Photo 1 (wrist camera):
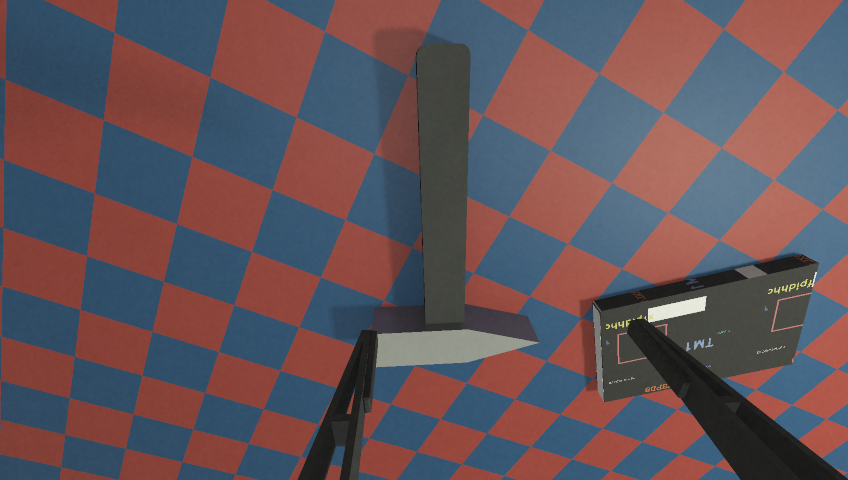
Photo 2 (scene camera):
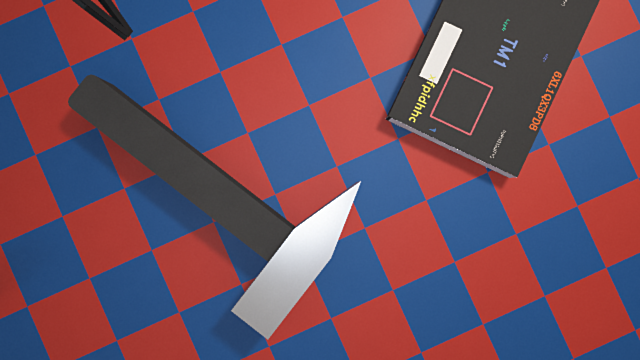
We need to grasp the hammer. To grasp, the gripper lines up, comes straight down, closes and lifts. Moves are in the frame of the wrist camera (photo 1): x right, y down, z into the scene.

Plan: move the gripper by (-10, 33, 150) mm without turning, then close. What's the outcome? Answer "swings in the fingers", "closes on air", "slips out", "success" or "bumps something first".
bumps something first

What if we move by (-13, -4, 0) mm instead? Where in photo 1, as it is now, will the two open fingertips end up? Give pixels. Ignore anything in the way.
(327, 320) and (579, 310)

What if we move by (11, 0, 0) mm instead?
(419, 336) and (669, 325)

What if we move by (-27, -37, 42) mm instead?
(320, 209) and (497, 204)

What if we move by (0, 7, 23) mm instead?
(386, 339) and (590, 330)

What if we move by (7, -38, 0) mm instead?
(405, 191) and (655, 183)

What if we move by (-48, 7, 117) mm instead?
(319, 296) and (435, 291)

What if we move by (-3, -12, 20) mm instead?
(377, 282) and (585, 275)

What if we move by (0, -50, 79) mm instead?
(398, 188) and (538, 184)
